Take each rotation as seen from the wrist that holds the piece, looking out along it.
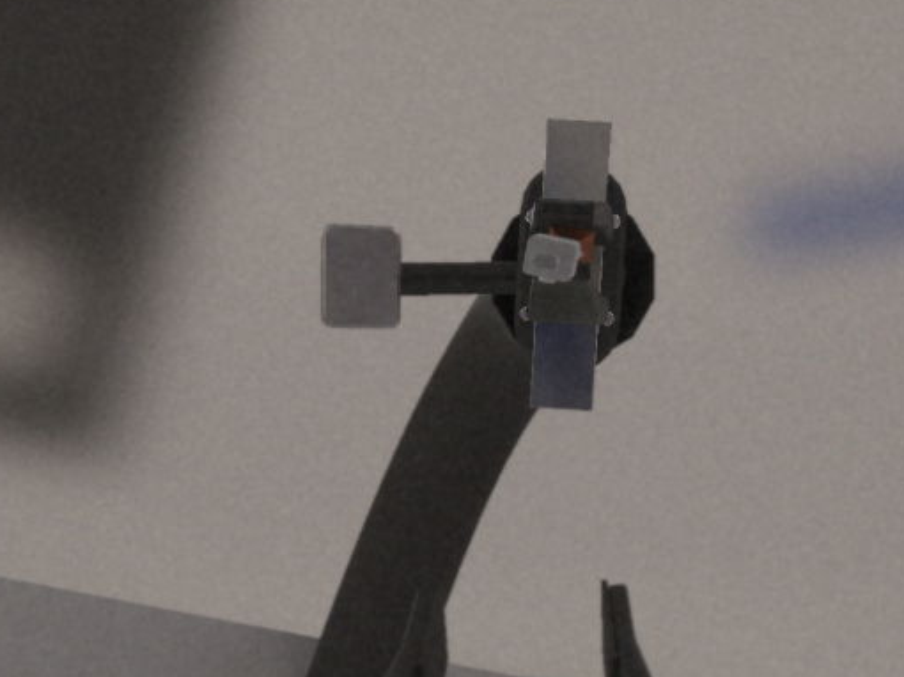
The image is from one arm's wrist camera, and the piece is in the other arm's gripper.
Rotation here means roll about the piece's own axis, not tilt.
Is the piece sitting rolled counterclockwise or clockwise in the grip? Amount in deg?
8.8° counterclockwise
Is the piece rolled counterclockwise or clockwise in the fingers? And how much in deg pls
8.8° counterclockwise
